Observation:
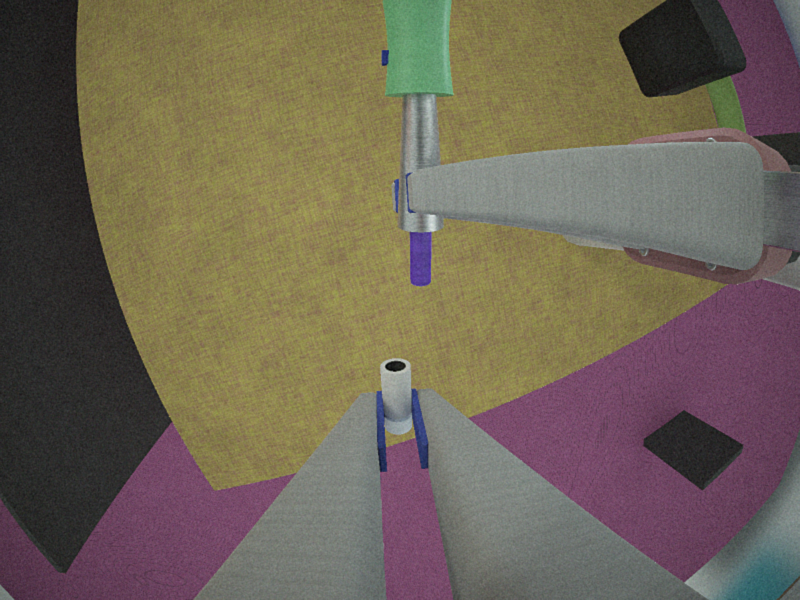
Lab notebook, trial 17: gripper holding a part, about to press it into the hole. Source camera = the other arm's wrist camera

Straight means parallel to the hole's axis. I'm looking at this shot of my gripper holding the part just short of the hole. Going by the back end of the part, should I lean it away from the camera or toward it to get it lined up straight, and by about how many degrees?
Away from the camera, 6.9°
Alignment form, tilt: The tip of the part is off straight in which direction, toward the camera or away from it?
The tip is off straight by 6.9° away from the camera.
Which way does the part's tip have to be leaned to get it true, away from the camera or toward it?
Toward
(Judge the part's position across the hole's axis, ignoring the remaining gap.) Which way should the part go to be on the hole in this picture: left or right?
left
